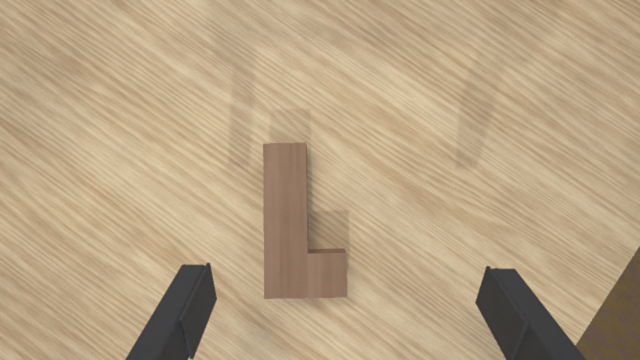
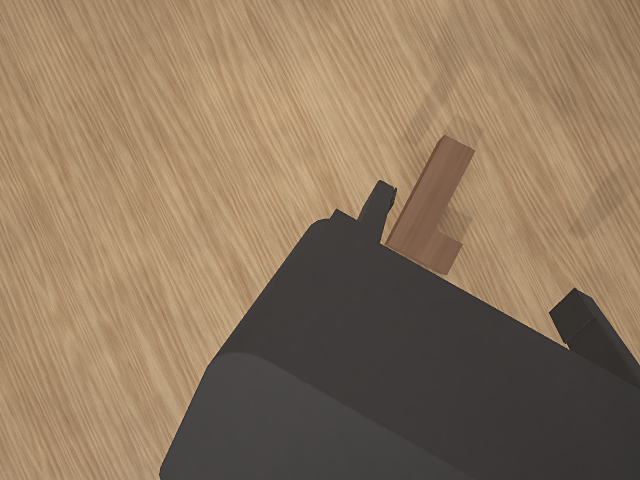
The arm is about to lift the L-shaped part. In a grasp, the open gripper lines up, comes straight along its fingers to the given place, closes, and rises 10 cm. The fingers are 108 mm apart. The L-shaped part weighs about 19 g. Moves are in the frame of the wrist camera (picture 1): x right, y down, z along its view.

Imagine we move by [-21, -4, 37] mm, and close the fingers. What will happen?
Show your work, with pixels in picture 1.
Open fingertips: [196, 251] and [403, 253]
Their height above the table: 9 mm
Way in: clear.
The fingers overlap it by 12 mm from their tips.
Width at the pads: 42 mm
Once gripped, the pads press on it head-on.
Weight: about 19 g
Center of mass: [294, 229]
The pads can hold that.
Answer: It's held firmly, and lifts cleanly.
